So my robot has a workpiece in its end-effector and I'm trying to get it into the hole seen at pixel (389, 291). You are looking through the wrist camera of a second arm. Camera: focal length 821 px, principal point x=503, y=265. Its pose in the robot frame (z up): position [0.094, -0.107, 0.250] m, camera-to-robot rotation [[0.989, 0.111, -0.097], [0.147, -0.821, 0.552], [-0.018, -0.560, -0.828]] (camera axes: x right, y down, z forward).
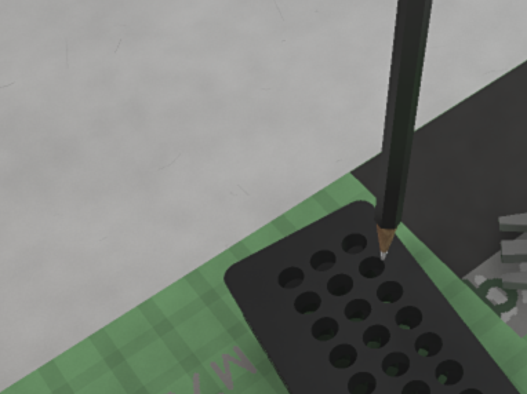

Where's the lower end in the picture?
x=382, y=259

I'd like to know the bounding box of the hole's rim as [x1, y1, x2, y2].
[376, 280, 403, 303]

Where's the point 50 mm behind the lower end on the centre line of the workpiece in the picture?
x=397, y=141

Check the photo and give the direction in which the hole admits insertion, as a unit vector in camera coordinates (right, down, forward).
[0.02, 0.56, 0.83]

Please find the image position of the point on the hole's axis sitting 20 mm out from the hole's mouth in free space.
x=381, y=258

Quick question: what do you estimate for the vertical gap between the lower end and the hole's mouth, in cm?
1.21 cm

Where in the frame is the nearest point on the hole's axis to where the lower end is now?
x=384, y=272

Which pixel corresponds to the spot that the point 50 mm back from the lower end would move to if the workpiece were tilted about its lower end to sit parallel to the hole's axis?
x=357, y=157

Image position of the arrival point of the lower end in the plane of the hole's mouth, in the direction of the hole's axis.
x=387, y=279

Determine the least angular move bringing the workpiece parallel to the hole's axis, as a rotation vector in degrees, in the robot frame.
[10, -11, 0]

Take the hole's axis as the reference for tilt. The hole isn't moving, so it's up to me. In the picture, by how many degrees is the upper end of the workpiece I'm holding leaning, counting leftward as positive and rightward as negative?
-14°

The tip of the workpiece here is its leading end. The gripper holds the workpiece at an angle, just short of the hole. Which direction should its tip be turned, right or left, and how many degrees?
Right, 14 degrees

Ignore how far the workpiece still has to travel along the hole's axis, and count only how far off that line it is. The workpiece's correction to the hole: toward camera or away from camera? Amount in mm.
Toward camera, 5.2 mm.

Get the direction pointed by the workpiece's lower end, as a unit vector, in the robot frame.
[-0.18, -0.17, -0.97]

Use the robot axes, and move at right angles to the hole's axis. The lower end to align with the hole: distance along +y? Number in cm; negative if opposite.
-0.49

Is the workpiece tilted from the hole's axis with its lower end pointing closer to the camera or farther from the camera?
closer

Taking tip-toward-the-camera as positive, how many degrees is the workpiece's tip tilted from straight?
5 degrees

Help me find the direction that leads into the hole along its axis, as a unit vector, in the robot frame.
[0.00, 0.00, -1.00]
